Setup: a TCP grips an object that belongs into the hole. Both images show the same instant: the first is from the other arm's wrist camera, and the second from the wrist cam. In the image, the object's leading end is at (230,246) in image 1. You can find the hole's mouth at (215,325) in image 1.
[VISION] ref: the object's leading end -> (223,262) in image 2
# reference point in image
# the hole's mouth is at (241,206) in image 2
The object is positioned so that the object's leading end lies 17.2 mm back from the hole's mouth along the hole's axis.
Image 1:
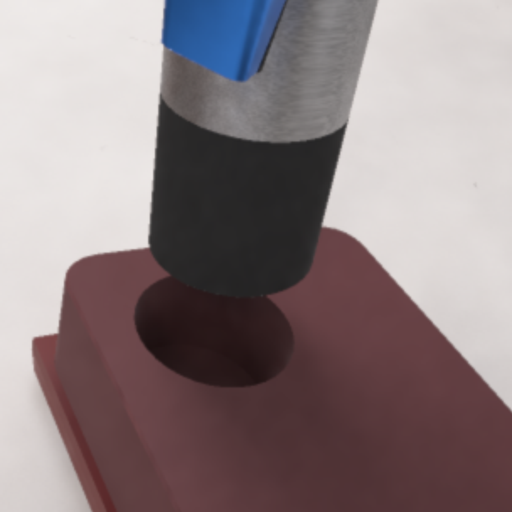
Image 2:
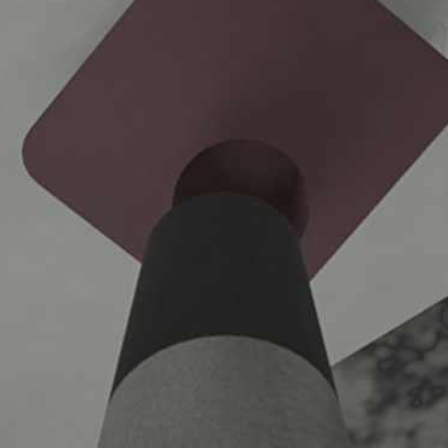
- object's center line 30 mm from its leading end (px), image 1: (253,105)
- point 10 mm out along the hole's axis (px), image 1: (226,290)
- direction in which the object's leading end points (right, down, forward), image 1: [-0.09, 0.76, 0.65]
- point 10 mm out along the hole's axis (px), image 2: (242,229)
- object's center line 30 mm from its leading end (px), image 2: (223,423)
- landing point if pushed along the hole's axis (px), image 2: (223,217)
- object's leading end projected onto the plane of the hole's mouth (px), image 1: (211,309)

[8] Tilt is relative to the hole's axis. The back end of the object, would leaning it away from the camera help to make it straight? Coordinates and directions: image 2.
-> No

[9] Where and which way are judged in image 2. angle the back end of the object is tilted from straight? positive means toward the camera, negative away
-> -6°

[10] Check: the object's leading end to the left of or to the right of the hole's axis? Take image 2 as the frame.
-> left

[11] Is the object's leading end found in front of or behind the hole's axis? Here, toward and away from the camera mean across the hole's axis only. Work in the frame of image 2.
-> behind

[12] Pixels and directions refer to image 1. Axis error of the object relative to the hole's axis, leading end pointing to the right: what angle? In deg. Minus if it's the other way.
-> 6

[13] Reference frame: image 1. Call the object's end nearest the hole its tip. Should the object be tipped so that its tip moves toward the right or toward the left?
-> Its tip should move toward the left.
